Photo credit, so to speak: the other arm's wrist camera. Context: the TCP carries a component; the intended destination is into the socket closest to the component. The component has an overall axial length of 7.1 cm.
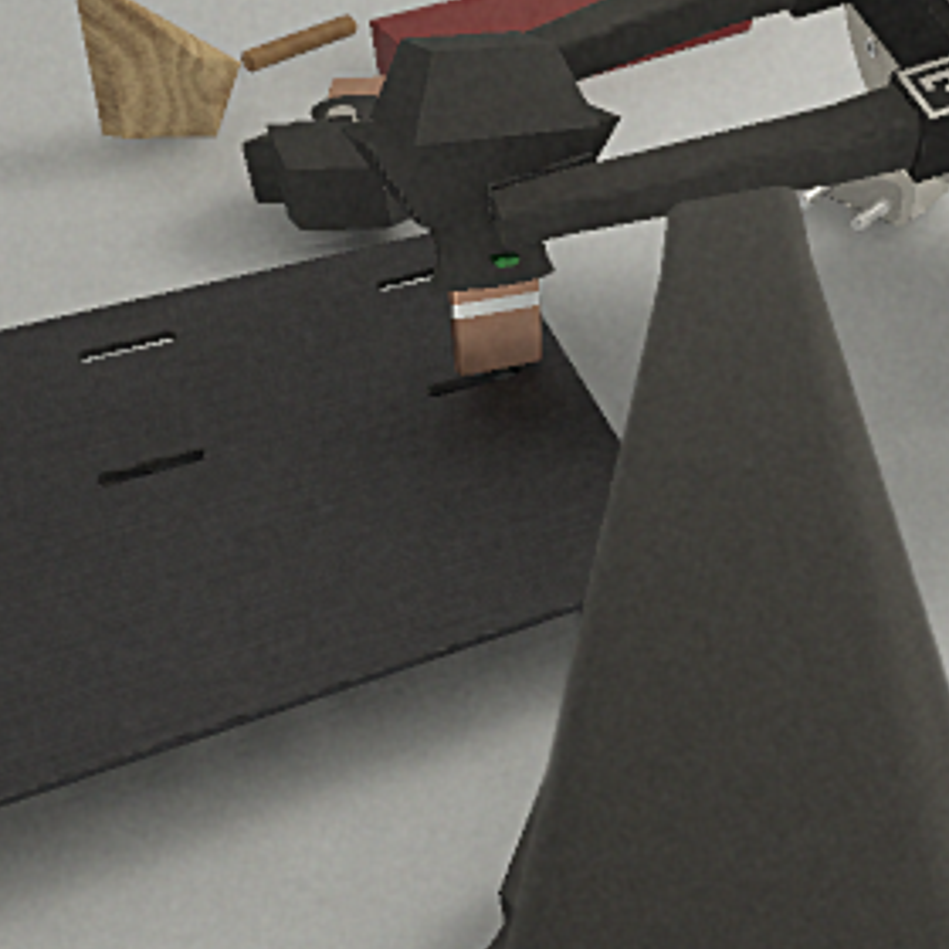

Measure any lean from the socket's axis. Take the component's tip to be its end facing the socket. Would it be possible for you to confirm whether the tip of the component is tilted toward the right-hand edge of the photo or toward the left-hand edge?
It is tilted toward the left-hand edge.
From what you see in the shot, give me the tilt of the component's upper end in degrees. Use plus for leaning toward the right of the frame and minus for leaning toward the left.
2.7°
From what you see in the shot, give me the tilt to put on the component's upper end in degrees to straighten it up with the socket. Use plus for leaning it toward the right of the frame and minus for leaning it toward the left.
-2.7°
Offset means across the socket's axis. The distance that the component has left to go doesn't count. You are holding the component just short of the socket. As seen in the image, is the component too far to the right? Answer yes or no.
Yes
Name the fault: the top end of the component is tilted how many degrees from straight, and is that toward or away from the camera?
16.4 degrees away from the camera
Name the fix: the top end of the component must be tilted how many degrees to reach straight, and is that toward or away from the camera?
16.4 degrees toward the camera
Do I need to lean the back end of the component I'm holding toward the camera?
Yes.
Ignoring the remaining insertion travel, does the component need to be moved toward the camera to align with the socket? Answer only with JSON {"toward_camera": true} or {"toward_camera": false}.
{"toward_camera": true}
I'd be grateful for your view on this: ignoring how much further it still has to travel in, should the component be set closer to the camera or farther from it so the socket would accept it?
closer
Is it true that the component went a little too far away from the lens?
Yes
